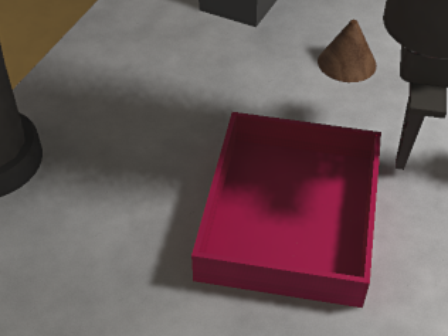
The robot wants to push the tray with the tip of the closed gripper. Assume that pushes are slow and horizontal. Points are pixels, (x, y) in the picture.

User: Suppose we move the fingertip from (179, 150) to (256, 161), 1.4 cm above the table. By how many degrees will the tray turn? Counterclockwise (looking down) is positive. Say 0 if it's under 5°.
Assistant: -10
